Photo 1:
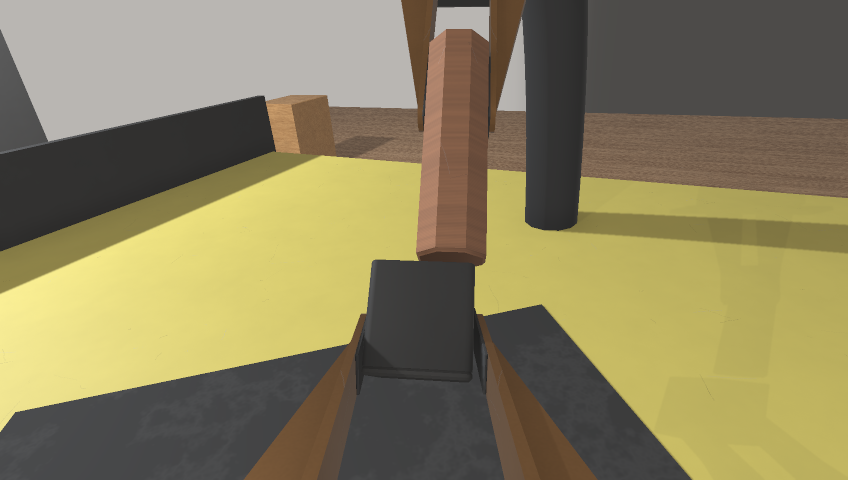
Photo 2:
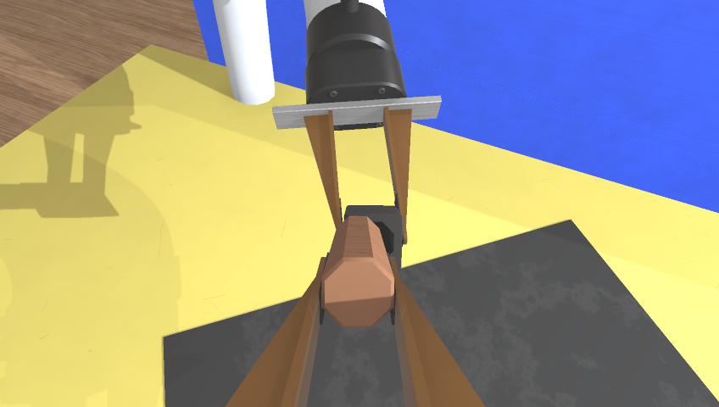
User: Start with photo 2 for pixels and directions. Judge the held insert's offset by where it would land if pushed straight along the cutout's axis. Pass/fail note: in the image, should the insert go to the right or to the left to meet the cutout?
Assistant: To the right
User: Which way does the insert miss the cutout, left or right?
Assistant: left
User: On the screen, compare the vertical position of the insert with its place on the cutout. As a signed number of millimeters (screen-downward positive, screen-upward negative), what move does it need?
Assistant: +4 mm
